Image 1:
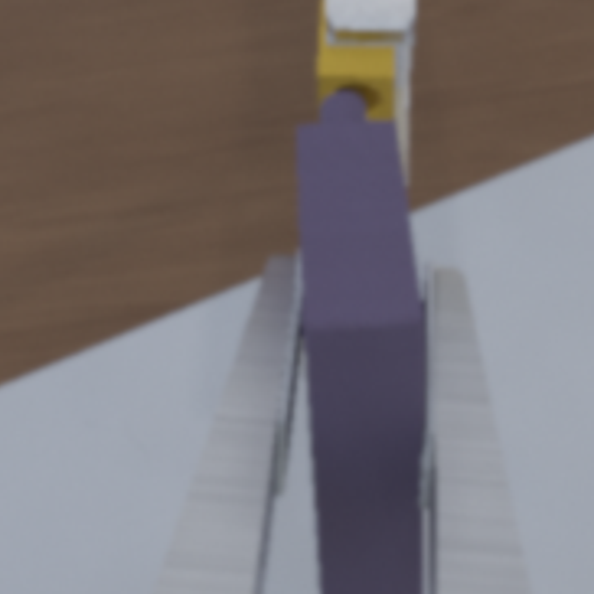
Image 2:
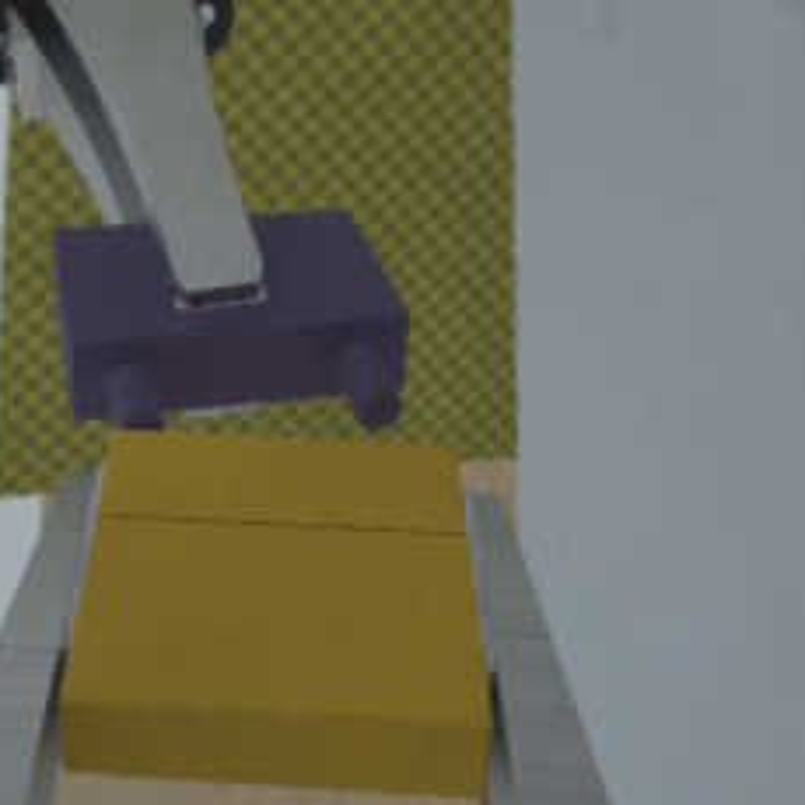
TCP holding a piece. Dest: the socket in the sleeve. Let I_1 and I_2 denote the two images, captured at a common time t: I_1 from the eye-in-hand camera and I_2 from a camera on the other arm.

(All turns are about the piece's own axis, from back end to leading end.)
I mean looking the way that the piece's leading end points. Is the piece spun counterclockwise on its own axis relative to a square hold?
Yes
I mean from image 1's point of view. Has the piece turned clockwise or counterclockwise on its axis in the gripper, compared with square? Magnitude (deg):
4 deg counterclockwise
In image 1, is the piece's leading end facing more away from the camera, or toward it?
Away
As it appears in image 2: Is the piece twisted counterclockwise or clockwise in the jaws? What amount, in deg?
4 deg clockwise
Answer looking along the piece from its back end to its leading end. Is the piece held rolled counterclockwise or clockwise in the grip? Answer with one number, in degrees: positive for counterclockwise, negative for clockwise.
+4
